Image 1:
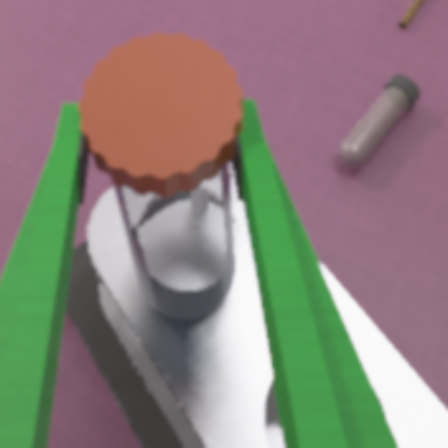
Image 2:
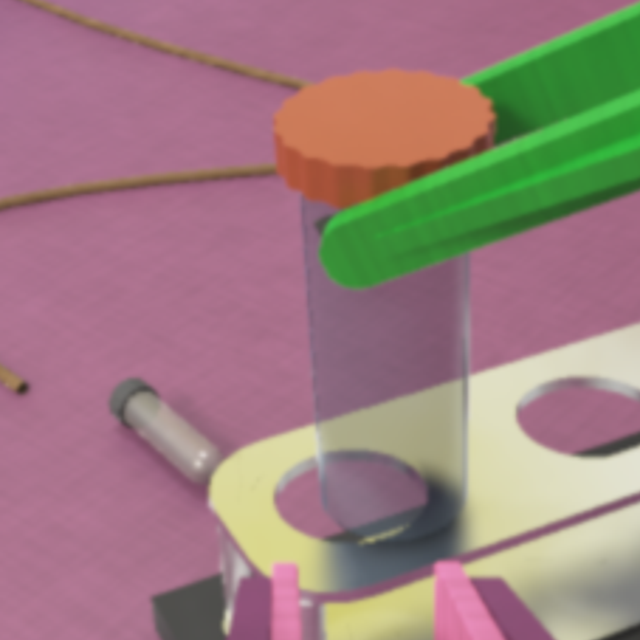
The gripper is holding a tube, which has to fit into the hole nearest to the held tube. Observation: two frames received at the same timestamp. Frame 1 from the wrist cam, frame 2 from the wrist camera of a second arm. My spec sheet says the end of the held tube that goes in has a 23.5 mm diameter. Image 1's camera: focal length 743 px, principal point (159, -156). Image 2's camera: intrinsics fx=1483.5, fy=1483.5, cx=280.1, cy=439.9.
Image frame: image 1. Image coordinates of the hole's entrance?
(187, 234)
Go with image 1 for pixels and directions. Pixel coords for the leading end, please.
(185, 264)
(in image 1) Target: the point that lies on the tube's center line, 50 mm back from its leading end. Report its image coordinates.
(167, 147)
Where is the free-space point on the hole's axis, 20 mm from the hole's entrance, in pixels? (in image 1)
(185, 192)
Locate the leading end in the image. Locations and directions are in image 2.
(393, 496)
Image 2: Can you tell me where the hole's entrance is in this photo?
(350, 494)
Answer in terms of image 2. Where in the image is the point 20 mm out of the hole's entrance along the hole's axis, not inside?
(345, 391)
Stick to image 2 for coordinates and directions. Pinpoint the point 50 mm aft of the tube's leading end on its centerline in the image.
(385, 222)
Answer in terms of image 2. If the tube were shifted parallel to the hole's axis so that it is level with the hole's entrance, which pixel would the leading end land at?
(393, 499)
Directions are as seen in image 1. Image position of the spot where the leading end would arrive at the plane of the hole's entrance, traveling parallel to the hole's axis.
(185, 266)
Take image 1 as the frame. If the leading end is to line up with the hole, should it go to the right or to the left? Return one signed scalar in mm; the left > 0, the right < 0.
-0.7
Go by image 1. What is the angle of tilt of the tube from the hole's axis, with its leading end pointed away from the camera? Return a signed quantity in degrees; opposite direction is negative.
0
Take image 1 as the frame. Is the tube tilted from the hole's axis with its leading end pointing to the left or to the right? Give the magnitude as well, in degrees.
Right, 3 deg
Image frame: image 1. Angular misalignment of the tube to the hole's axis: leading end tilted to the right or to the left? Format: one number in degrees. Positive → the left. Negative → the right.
-3
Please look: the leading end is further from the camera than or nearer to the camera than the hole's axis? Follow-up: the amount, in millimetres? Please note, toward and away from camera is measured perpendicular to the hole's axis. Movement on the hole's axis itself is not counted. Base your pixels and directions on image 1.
Nearer, 7.2 mm
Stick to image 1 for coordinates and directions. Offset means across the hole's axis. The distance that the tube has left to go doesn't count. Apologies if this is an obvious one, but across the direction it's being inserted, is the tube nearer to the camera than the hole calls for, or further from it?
nearer
